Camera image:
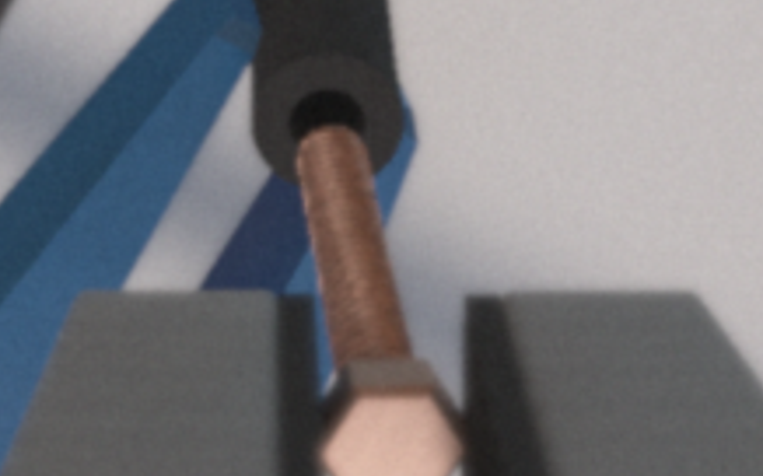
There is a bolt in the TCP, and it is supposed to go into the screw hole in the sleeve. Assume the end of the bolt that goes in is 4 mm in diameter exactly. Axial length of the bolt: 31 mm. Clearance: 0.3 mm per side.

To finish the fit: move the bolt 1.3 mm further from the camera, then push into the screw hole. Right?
Not yet. Tilt the bolt's rear end 4° to the left and 3° further from the camera, pivoting on its leading end. Then make that move, and guide it straight in.
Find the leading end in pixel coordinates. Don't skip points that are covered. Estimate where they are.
(331,155)
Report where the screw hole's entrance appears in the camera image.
(327,123)
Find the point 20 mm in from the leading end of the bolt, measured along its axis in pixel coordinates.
(367,330)
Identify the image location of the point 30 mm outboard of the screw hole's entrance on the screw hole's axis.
(344,420)
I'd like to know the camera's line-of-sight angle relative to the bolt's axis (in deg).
26
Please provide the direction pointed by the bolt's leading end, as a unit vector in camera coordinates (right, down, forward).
[-0.06, -0.31, 0.95]
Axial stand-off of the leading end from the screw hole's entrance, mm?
6.3 mm
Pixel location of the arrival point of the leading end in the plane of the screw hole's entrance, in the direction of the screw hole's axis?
(328,104)
